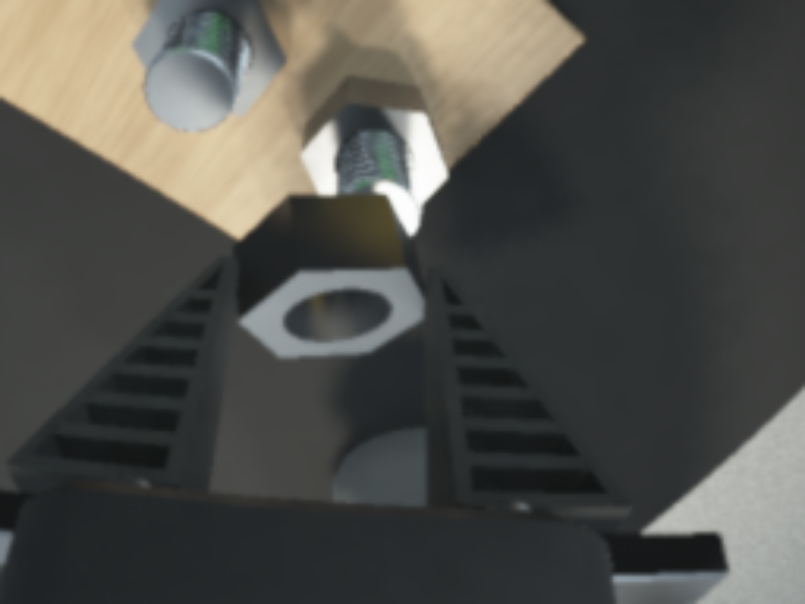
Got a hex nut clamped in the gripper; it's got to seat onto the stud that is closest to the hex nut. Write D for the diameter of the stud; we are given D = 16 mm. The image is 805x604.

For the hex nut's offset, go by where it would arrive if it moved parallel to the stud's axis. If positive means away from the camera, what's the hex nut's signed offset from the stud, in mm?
-4.6 mm
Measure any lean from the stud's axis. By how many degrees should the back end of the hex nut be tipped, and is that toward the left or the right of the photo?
10°, toward the left.
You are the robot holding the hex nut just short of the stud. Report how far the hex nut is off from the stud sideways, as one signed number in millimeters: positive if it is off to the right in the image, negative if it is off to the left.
-8.5 mm
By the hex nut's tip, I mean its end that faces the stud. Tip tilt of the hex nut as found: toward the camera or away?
As found, the tip is tilted 19° toward the camera.
